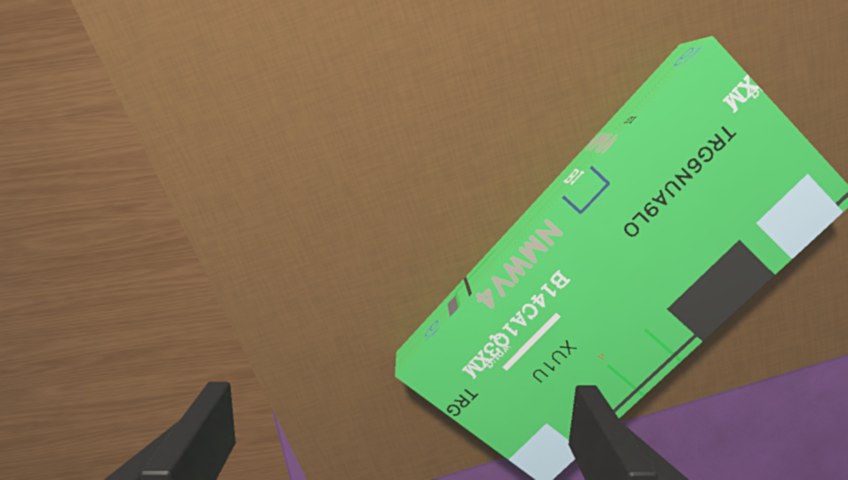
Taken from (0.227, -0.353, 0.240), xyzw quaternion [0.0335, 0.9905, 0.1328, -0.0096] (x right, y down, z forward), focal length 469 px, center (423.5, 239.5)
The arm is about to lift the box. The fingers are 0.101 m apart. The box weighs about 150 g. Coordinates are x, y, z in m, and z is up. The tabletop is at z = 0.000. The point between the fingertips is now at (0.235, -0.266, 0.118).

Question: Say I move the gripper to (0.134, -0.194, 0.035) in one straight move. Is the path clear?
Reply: Yes

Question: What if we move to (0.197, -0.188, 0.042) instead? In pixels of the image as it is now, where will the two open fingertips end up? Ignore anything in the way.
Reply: (392, 449) and (592, 450)

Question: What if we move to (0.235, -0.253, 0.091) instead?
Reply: (267, 398) and (546, 400)

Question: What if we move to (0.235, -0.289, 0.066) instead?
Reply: (271, 280) and (529, 284)

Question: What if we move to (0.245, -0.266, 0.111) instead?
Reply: (208, 402) and (532, 405)

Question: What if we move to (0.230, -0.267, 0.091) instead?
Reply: (275, 363) and (560, 366)

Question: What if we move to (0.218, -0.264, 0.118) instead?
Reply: (290, 415) and (624, 417)
